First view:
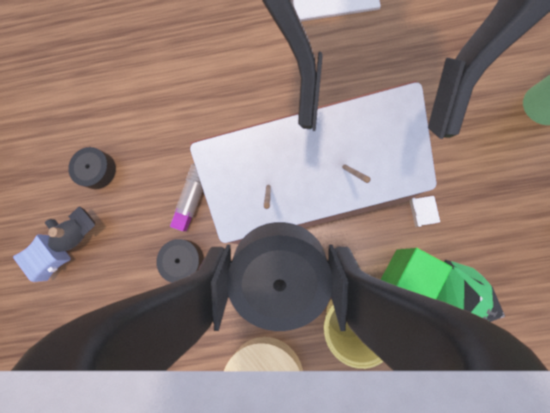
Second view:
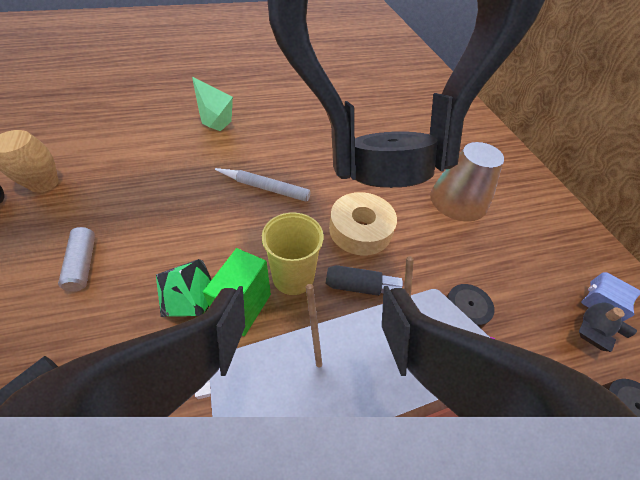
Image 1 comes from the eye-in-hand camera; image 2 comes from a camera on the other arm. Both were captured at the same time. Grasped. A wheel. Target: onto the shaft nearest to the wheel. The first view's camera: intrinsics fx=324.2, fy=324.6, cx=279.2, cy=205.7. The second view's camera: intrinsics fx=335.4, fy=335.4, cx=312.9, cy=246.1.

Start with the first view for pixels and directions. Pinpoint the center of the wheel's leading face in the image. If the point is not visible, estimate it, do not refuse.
[279, 265]
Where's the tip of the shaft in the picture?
[266, 206]
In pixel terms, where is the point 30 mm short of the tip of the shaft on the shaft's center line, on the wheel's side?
[264, 227]
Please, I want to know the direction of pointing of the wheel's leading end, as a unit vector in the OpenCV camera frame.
[0.00, -0.26, 0.96]
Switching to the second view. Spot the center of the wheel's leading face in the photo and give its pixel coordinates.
[391, 174]
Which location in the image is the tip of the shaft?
[409, 257]
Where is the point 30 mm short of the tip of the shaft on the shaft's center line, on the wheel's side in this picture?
[414, 189]
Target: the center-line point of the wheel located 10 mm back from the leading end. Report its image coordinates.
[392, 149]
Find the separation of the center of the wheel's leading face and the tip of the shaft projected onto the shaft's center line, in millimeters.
31.7
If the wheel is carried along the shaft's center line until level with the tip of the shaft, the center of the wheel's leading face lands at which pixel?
[389, 242]
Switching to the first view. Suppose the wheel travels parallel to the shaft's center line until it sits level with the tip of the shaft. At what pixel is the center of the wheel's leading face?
[278, 235]
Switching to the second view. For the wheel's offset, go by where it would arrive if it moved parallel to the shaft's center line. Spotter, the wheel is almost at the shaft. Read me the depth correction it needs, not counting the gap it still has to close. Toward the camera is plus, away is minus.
+11.1 mm
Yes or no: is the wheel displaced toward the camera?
No
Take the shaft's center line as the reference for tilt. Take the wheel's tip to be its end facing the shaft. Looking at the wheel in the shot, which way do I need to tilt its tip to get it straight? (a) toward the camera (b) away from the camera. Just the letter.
b
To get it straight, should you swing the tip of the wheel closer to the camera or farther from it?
farther
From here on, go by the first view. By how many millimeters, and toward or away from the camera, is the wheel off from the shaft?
13.0 mm away from the camera.
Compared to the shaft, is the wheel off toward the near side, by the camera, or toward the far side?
Toward the far side, 13.0 mm.
